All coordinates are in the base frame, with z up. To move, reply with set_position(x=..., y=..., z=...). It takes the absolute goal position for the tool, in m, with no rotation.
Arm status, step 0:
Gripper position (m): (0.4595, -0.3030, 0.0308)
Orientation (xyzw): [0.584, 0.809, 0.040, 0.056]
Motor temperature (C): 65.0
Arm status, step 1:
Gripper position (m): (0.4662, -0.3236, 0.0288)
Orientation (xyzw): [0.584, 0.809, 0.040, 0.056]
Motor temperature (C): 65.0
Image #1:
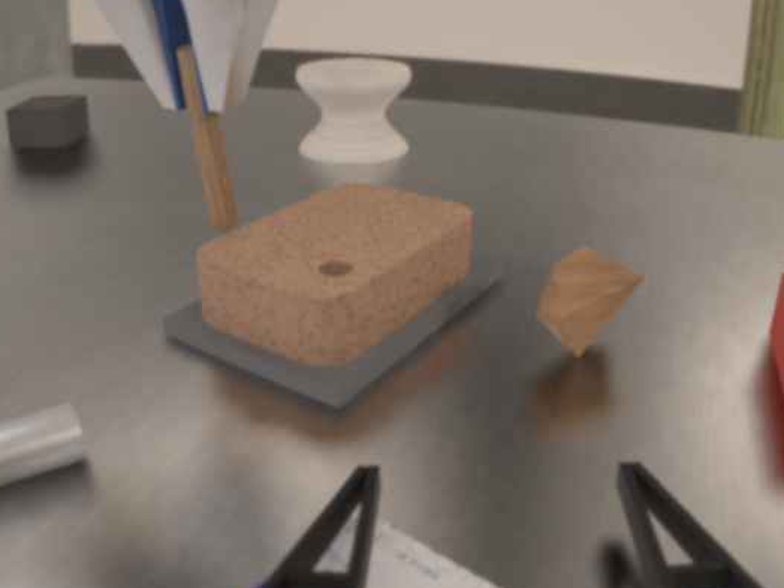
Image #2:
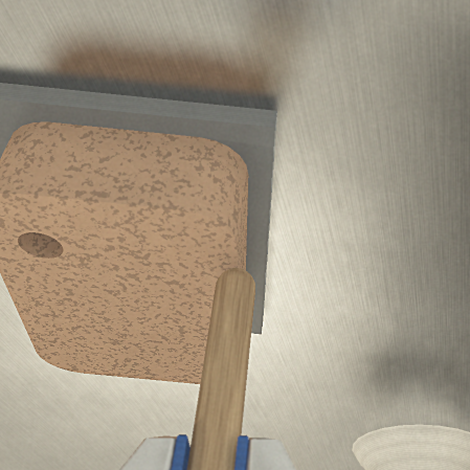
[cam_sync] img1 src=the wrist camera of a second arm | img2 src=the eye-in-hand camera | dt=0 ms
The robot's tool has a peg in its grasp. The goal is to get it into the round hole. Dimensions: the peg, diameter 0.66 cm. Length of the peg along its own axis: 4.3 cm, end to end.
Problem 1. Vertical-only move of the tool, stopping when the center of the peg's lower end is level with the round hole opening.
set_position(x=0.4662, y=-0.3236, z=0.0280)
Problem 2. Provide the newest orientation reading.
[0.584, 0.809, 0.040, 0.056]
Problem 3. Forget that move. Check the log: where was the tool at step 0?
(0.4595, -0.3030, 0.0308)
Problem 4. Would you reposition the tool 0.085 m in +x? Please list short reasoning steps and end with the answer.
Now at (0.4662, -0.3236, 0.0288)
Move by (0.0850, 0.0000, 0.0000)
x: 0.4662 + 0.0850 = 0.5512
y: -0.3236 + 0.0000 = -0.3236
z: 0.0288 + 0.0000 = 0.0288
Answer: set_position(x=0.5512, y=-0.3236, z=0.0288)
